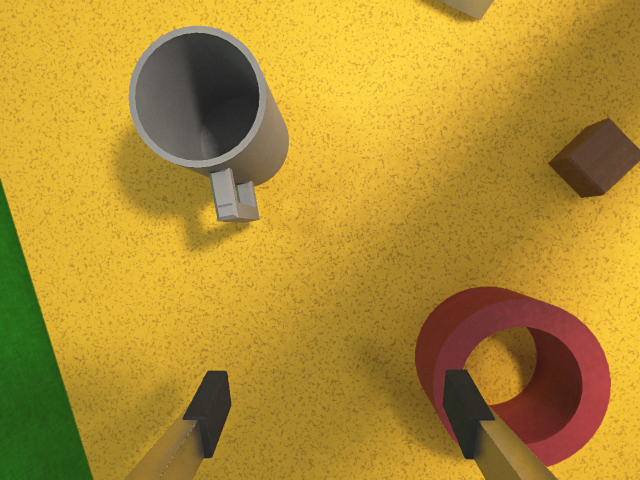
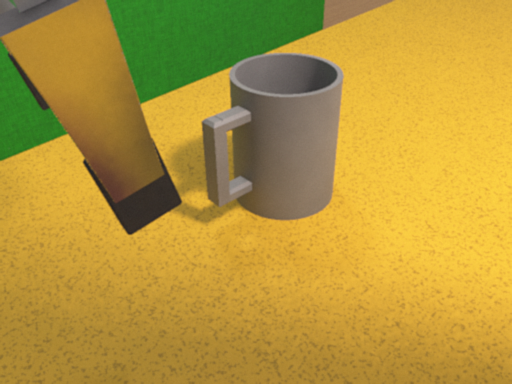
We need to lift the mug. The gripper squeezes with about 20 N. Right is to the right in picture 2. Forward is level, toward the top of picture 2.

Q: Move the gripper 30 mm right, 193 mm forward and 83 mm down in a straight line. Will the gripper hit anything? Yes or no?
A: Yes
